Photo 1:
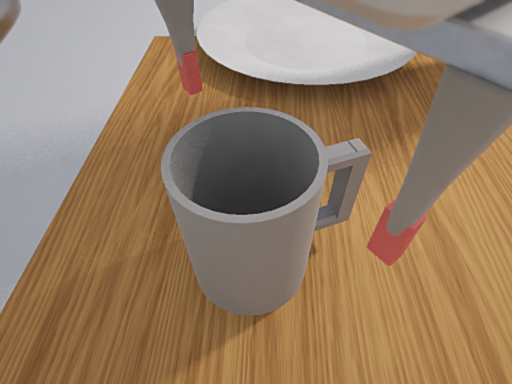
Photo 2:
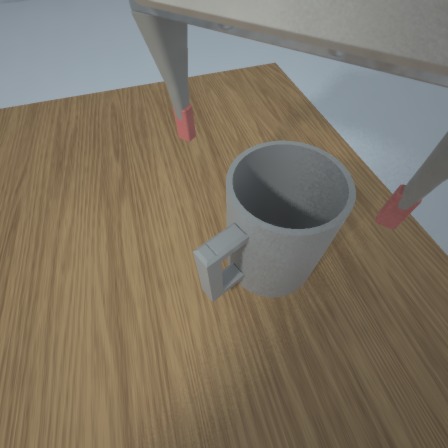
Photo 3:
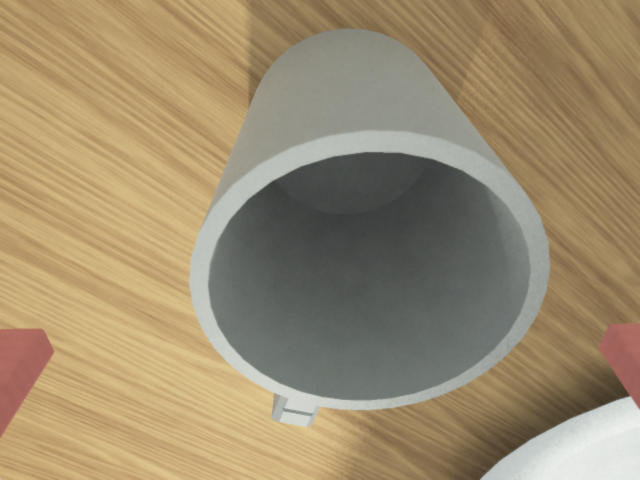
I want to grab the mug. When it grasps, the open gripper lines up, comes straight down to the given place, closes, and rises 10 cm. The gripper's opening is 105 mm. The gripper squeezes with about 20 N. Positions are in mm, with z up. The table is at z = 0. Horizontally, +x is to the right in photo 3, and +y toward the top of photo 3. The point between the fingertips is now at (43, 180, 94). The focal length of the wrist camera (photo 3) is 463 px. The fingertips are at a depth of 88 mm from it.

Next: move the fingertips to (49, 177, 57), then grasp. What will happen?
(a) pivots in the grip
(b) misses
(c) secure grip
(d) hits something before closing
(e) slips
c
